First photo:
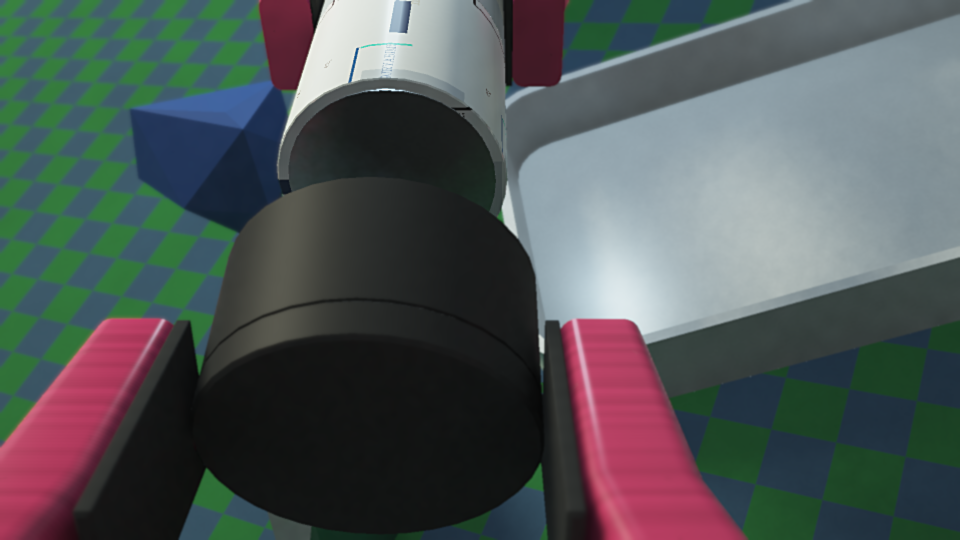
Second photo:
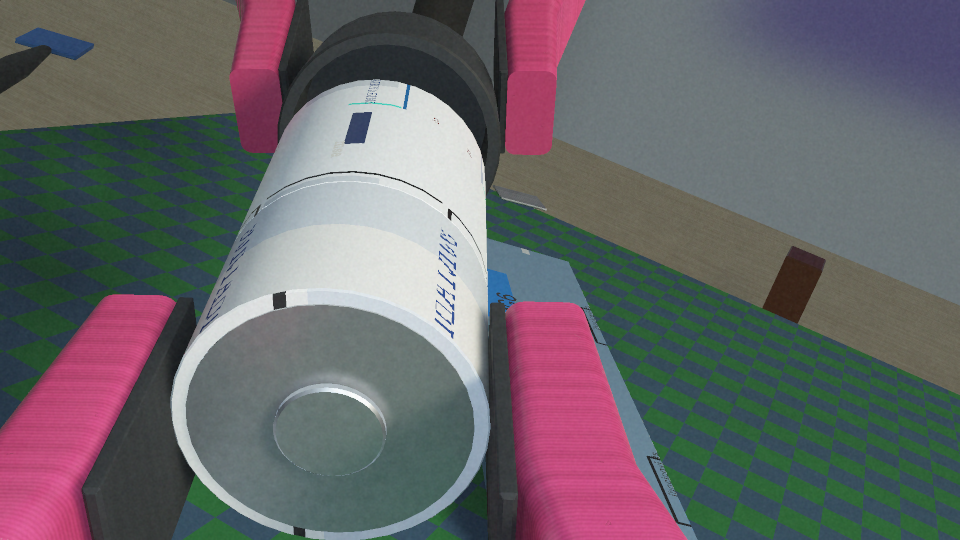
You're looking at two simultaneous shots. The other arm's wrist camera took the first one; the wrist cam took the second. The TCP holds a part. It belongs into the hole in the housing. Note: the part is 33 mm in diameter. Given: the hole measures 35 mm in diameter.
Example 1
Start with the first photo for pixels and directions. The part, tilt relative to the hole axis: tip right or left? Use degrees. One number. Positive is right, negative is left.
-1
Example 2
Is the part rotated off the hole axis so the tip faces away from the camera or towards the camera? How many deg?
towards, 7°
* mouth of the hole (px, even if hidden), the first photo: (383, 290)
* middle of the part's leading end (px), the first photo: (392, 181)
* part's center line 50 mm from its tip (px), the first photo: (413, 27)
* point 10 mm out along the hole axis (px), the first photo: (388, 236)
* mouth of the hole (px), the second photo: (389, 144)
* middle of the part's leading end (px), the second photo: (380, 179)
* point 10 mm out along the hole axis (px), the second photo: (385, 160)
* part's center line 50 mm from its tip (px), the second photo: (343, 365)
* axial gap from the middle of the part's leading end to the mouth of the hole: 21.1 mm
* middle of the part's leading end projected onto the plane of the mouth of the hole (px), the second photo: (389, 144)
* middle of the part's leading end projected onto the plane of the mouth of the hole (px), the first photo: (382, 290)
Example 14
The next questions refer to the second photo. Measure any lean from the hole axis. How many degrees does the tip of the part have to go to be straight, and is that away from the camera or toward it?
7°, away from the camera
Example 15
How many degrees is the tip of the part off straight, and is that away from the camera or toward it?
7°, toward the camera
